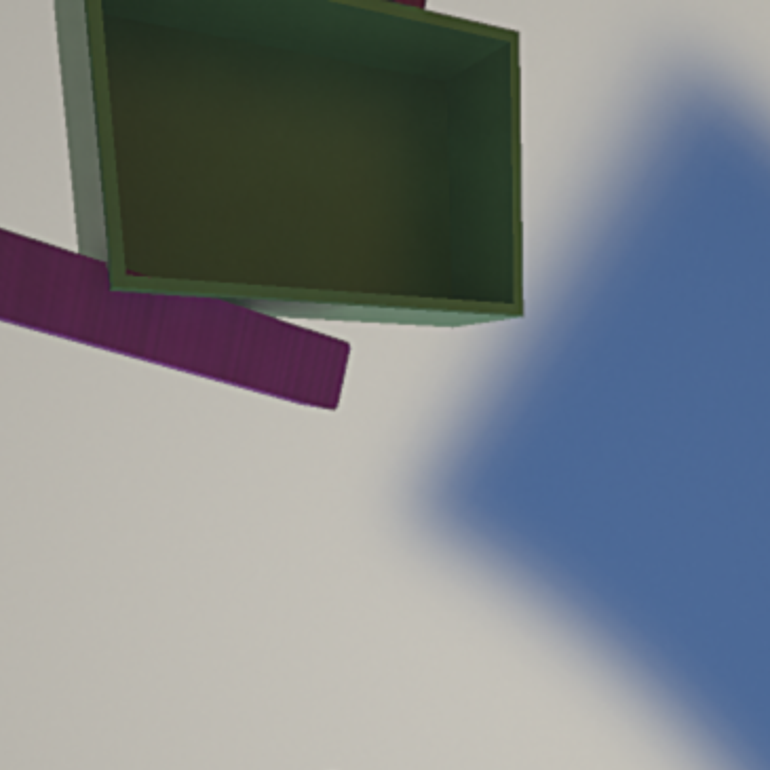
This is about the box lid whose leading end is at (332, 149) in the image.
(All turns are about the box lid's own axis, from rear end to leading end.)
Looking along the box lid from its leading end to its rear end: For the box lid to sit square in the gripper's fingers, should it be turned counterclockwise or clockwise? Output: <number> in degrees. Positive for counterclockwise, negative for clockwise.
-15

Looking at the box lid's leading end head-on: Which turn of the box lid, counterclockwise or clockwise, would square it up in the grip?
clockwise
